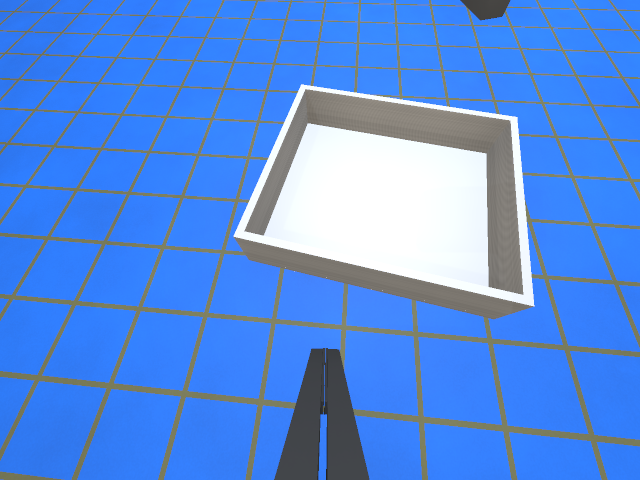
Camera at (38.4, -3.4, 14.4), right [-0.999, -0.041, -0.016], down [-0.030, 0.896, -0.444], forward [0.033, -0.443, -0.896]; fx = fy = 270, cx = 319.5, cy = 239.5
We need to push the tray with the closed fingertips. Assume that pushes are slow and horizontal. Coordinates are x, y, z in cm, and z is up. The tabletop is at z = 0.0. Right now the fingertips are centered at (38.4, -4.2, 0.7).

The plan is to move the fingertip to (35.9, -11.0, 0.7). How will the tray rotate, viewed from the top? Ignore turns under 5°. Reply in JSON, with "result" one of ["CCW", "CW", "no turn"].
{"result": "no turn"}
